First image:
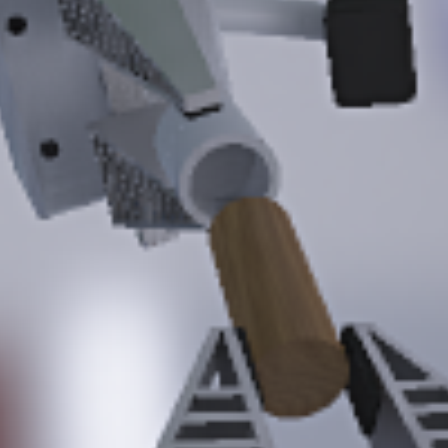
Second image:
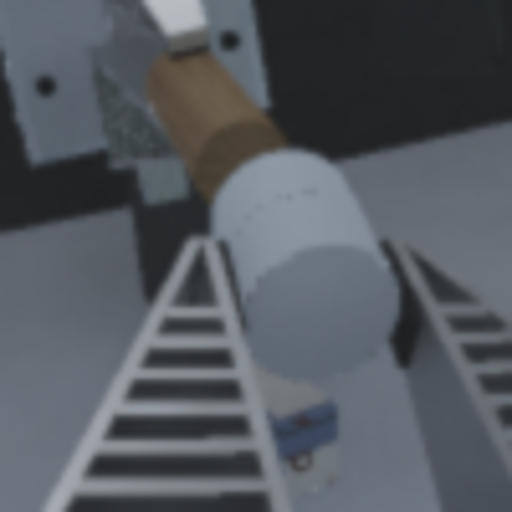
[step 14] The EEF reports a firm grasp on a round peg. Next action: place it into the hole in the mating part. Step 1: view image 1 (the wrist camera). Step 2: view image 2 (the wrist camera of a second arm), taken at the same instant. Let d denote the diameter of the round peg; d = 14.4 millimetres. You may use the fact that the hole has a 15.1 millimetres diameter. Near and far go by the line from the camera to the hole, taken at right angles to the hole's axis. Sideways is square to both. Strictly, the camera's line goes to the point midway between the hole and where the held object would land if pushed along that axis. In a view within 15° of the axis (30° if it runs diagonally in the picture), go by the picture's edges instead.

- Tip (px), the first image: [250, 233]
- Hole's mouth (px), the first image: [230, 183]
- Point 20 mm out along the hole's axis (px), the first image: [259, 229]
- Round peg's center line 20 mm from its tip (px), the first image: [273, 301]
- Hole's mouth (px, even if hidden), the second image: [282, 215]
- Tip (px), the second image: [243, 167]
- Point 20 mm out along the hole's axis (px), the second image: [255, 150]
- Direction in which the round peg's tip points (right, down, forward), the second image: [0.07, 0.30, -0.95]
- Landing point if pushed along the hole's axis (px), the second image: [264, 221]
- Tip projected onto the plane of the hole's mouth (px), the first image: [227, 195]
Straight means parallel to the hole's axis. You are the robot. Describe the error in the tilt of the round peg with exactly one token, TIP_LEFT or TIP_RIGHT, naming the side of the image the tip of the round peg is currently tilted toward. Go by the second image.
TIP_RIGHT
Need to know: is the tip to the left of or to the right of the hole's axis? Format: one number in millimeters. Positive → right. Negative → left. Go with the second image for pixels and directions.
-2.5
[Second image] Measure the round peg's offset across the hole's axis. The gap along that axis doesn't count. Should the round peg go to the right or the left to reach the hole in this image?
The right
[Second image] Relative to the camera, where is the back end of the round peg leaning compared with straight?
Away from the camera
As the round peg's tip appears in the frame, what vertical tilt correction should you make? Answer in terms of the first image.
Tip tilted down
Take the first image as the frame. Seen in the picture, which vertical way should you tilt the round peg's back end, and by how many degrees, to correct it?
Up, 6°
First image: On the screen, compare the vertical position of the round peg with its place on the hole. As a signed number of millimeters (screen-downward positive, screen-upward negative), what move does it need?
-2.5 mm
